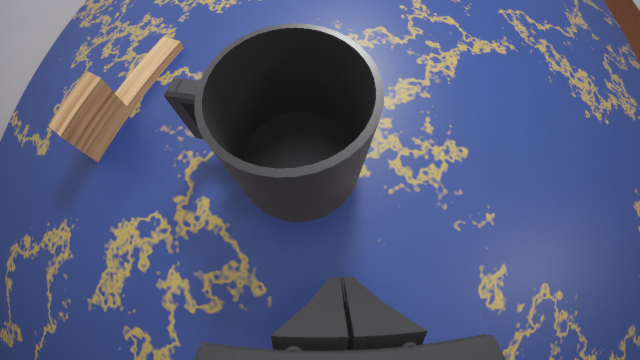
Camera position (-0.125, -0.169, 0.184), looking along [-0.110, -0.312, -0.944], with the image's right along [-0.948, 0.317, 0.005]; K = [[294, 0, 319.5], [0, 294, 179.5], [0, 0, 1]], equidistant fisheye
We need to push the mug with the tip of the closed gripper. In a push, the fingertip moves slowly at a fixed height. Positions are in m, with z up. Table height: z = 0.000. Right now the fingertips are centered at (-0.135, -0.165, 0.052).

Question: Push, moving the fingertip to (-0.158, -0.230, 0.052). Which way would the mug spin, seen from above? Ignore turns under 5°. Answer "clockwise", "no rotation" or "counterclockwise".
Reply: counterclockwise
